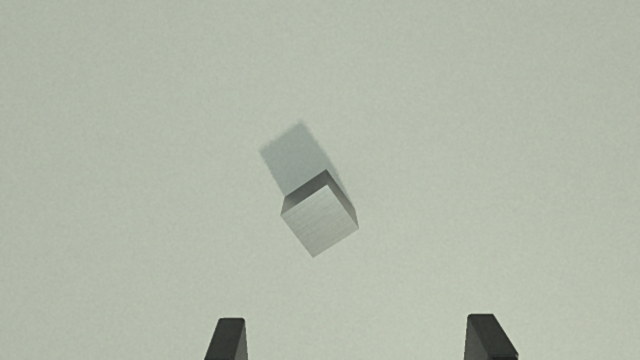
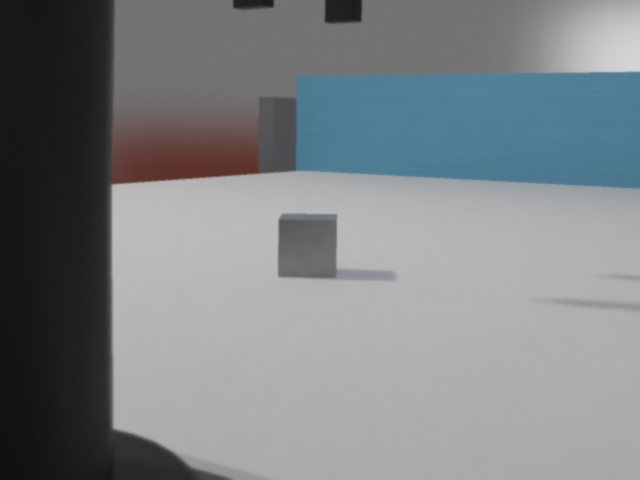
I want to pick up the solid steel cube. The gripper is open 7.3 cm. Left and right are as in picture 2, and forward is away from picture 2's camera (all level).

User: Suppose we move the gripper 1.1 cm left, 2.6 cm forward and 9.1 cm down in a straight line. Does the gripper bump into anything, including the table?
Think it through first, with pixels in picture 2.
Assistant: Path of the gripper's tip: (301, 15) to (282, 180)
Height above the table: 14.3 cm to 5.2 cm
Nothing is in the way.
Answer: No.
